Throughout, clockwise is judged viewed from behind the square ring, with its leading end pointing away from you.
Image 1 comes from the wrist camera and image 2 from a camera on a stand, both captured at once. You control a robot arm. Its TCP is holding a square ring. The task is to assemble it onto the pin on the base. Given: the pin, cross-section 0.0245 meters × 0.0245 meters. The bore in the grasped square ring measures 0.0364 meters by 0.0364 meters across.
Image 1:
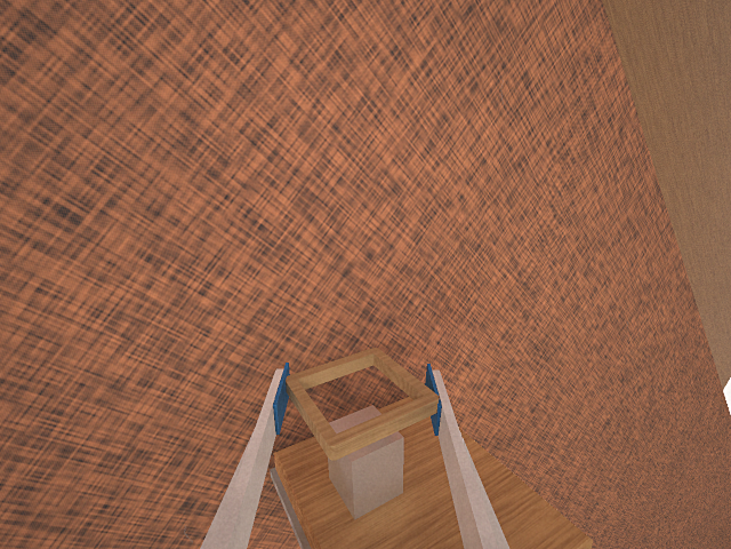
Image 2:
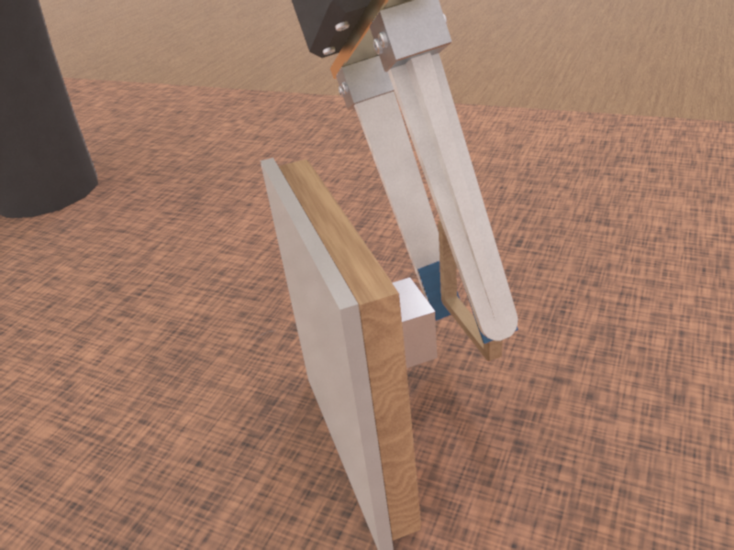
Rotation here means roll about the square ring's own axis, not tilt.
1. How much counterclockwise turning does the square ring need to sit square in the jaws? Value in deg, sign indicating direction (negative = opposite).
-30

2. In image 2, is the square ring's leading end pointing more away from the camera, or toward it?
Toward
